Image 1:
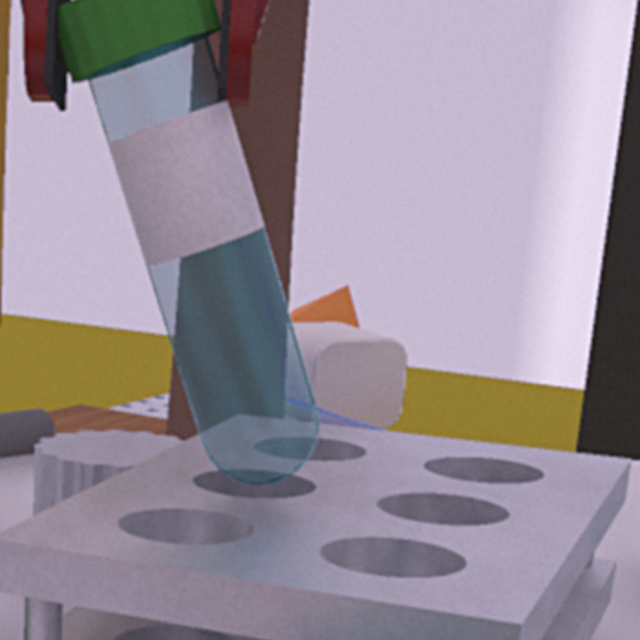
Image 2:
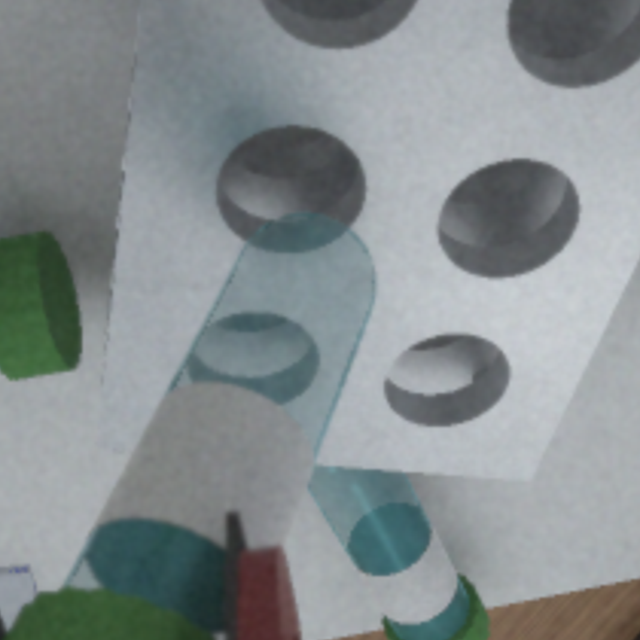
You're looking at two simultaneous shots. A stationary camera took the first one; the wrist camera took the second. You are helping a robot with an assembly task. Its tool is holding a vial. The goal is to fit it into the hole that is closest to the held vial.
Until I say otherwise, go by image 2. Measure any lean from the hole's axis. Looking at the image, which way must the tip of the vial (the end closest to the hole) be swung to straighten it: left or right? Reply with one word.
left
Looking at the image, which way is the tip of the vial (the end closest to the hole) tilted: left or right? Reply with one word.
right
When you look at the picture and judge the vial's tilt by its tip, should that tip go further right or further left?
The tip should go further left.
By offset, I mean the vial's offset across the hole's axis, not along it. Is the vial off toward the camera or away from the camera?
away from the camera
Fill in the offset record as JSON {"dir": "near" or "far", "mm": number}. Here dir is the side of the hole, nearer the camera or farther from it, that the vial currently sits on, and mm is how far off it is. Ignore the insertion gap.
{"dir": "far", "mm": 6}
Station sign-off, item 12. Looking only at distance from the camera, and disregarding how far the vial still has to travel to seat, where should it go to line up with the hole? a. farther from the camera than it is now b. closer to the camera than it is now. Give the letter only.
b
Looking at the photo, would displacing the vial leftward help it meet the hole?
Yes
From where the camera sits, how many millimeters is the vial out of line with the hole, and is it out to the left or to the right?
3 mm, to the right
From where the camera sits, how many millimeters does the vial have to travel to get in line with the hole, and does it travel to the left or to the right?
3 mm, to the left
